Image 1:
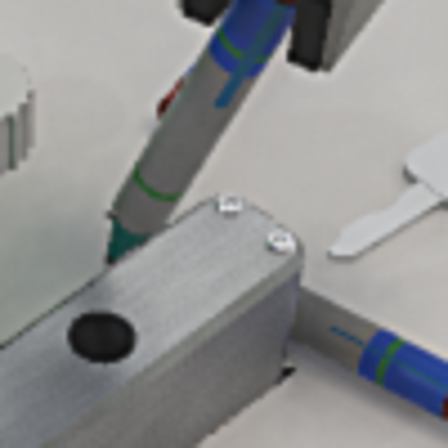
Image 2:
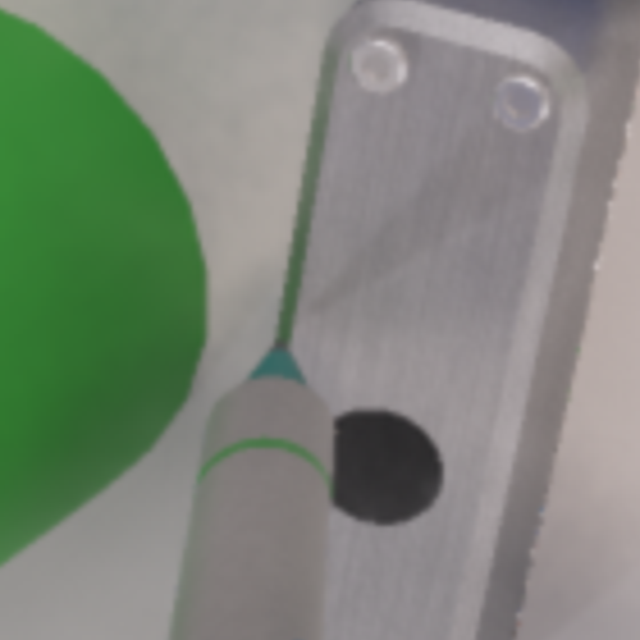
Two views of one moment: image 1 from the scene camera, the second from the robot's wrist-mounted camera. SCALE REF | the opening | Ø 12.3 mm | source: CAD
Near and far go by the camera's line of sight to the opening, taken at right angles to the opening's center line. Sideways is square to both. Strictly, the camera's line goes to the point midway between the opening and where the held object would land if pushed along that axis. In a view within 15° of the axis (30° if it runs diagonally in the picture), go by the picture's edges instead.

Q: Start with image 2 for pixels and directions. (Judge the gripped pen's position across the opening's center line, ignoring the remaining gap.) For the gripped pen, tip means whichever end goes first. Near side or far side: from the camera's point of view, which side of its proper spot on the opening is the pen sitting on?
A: Near side
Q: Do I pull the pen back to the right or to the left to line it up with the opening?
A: right
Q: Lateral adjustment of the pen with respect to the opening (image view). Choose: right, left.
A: Right
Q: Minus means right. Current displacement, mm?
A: 13 mm
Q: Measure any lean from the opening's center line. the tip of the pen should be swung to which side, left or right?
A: right
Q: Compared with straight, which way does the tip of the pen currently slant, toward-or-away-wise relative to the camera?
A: Away from the camera
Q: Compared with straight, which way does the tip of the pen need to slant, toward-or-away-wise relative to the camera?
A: Toward the camera
